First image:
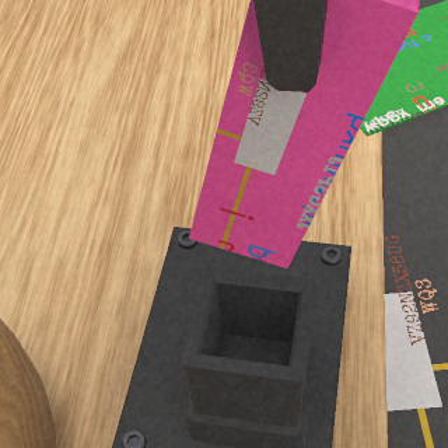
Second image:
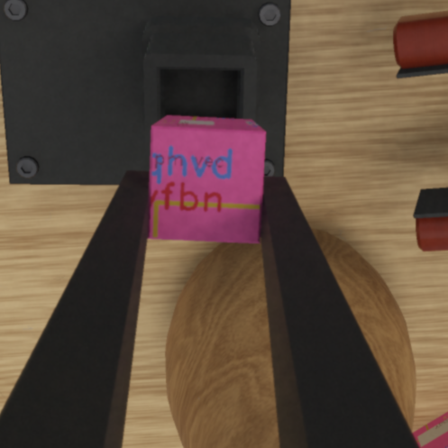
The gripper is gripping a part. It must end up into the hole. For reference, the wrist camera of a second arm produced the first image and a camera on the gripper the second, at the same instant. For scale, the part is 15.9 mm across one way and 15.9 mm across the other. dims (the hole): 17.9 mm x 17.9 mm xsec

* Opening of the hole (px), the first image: (251,320)
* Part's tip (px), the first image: (247,216)
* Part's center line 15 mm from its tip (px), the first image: (272,149)
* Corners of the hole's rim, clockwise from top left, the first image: (216,280), (299,290), (289,364), (200,352)
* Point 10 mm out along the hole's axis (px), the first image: (251,293)
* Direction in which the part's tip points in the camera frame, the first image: [-0.20, 0.47, 0.86]
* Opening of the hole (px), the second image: (200,109)
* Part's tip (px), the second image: (207,159)
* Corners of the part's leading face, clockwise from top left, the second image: (167,115), (251,119), (247,202), (164,199)
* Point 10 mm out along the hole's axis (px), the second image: (199,122)
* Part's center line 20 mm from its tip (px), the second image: (207,169)
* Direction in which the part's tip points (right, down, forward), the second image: [-0.06, -0.14, 0.99]
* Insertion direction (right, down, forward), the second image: [-0.06, -0.38, 0.92]
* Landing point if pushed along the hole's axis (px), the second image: (208,110)
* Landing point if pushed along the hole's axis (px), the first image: (249,327)
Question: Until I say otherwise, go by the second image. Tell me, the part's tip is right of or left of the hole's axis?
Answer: Right
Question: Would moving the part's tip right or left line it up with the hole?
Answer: Left
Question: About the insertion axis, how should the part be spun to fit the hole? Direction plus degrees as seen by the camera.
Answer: CCW 2°
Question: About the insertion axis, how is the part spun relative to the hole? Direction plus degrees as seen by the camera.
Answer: CW 2°
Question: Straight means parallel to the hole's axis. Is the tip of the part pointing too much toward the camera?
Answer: No
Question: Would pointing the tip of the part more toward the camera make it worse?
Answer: No
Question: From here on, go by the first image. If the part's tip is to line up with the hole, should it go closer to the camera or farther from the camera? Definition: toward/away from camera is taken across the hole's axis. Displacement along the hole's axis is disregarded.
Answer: Farther
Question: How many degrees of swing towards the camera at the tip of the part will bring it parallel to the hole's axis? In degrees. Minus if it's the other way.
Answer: 2
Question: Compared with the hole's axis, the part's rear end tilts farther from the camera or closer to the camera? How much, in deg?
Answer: 2° closer
